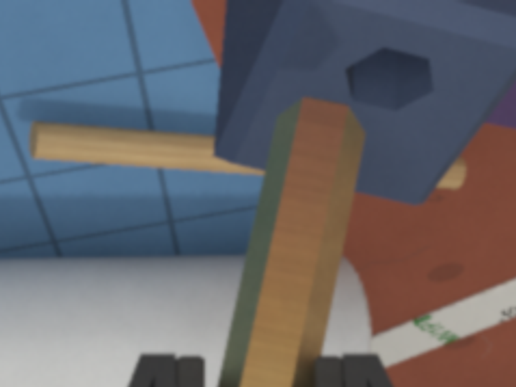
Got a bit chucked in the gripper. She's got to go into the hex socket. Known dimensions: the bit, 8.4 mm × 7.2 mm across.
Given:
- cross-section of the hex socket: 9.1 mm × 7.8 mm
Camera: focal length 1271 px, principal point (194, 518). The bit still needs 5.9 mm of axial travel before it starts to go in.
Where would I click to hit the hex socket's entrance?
(389, 80)
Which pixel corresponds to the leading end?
(322, 120)
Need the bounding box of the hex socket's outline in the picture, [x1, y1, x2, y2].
[345, 48, 433, 109]
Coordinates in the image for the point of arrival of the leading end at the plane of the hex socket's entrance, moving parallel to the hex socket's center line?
(324, 68)
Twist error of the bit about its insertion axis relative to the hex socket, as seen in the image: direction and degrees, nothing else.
counterclockwise 13°
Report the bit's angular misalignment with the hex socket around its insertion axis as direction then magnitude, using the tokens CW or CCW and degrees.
CCW 13
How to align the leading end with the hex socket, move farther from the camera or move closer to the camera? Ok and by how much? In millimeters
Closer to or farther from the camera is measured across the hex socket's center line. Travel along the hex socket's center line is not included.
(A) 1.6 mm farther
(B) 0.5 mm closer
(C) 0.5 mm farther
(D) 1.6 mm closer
A
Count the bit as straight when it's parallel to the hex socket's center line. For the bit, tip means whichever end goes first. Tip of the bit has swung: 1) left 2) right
2
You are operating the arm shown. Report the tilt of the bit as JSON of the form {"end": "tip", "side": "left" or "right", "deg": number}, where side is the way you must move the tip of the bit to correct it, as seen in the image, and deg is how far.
{"end": "tip", "side": "left", "deg": 8}
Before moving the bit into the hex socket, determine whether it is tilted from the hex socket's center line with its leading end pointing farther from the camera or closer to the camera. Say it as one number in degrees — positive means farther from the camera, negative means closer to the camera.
-3
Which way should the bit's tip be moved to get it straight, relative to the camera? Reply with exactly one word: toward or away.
away
